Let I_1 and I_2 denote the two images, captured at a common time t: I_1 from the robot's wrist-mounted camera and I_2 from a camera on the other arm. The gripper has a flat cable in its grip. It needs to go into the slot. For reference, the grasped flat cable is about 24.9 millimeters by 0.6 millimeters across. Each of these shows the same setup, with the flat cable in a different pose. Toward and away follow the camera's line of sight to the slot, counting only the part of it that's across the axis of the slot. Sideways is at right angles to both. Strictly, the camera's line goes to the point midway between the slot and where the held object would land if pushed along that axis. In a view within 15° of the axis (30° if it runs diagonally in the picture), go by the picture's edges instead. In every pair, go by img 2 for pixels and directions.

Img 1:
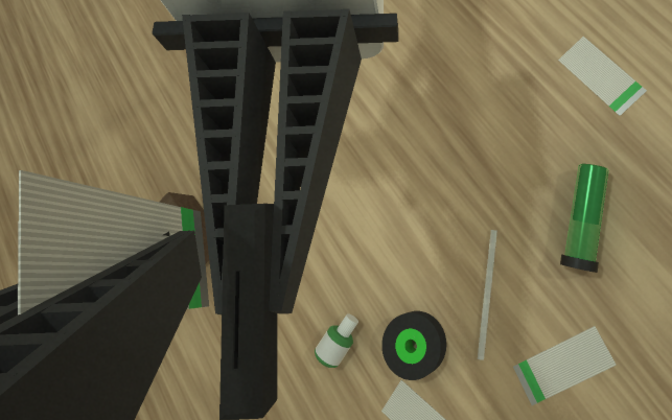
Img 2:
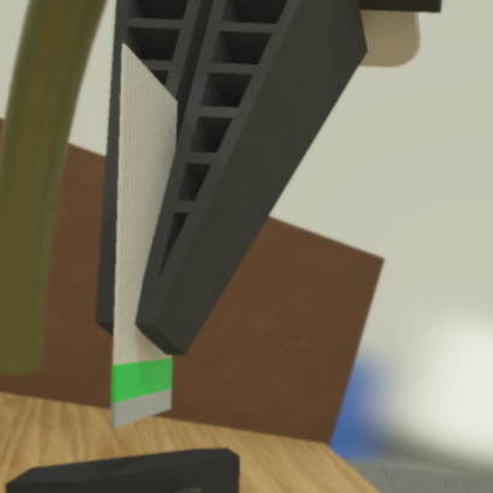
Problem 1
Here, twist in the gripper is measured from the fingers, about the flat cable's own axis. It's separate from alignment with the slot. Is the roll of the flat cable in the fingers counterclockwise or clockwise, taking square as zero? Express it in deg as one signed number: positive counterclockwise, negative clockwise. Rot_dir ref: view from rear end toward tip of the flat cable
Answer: 11

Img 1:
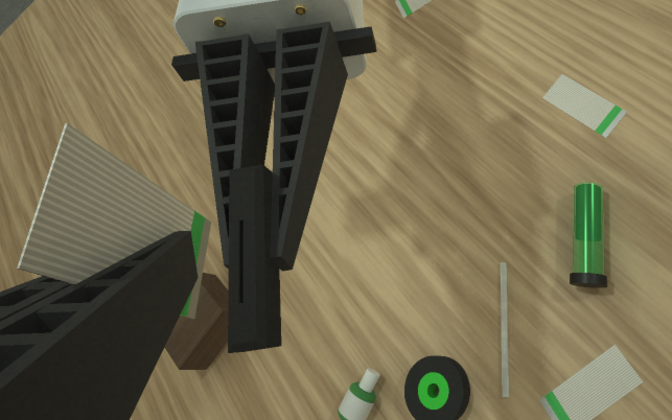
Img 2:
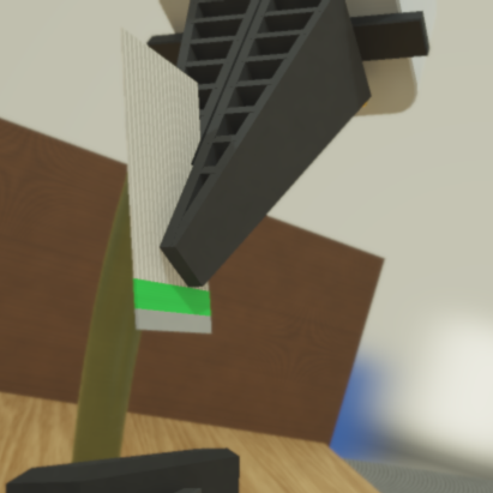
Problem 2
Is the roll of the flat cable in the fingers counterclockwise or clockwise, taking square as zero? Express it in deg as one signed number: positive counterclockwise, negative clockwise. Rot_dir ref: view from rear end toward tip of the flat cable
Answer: 0

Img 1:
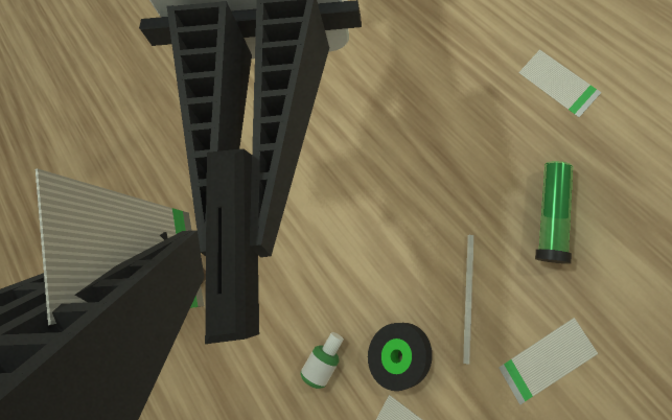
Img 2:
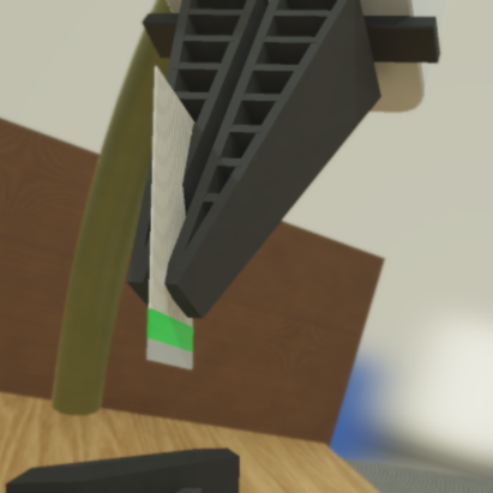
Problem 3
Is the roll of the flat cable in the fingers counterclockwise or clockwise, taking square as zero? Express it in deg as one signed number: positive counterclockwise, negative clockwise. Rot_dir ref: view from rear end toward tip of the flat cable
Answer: 14

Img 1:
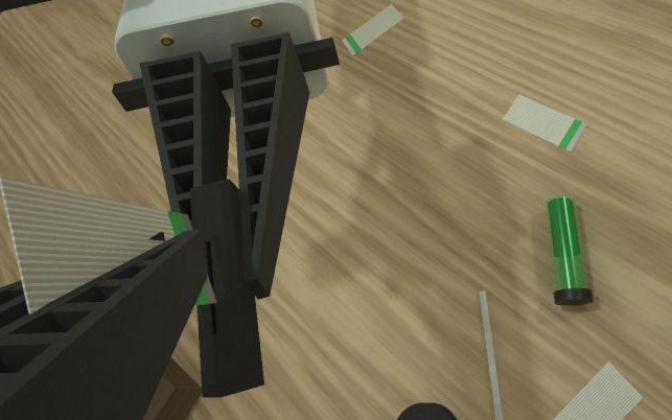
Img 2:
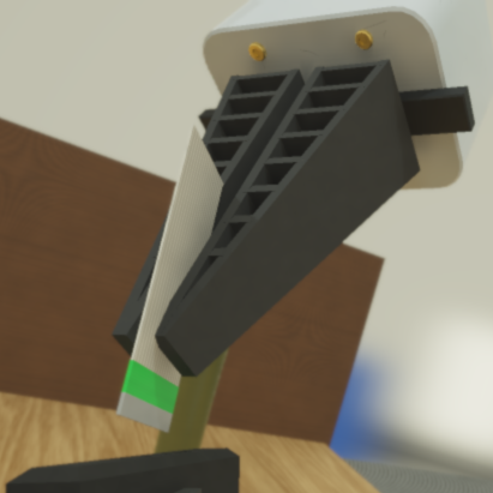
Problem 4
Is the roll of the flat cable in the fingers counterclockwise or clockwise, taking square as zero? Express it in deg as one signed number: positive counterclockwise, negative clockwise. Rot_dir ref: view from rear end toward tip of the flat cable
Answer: 23

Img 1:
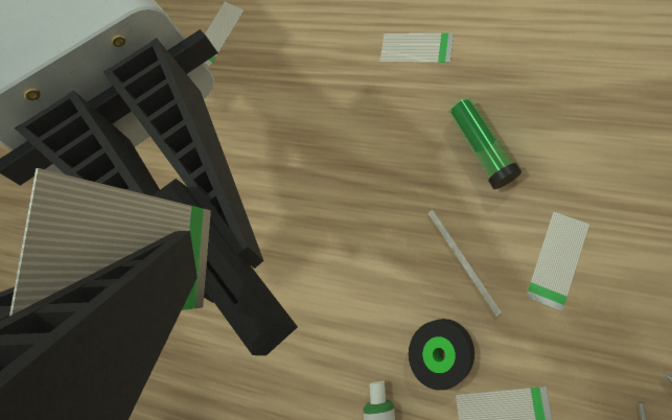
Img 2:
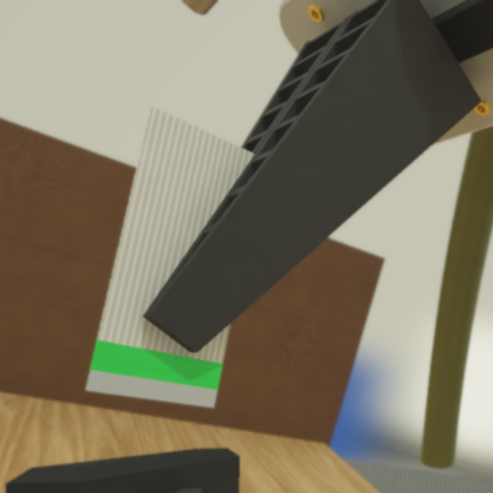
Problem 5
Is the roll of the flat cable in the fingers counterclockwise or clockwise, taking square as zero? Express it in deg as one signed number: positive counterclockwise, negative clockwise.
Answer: 0

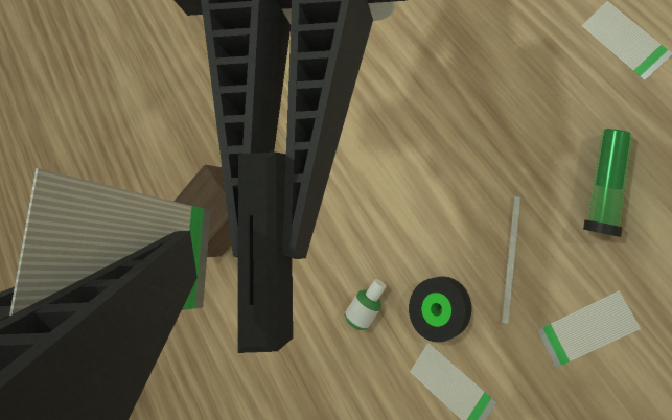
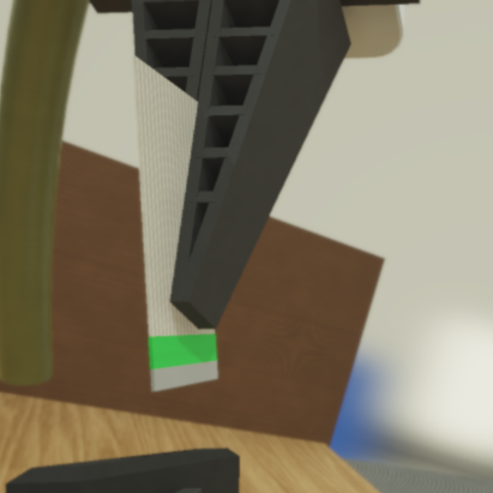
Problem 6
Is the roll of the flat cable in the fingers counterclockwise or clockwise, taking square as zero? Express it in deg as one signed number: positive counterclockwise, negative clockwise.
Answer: 0
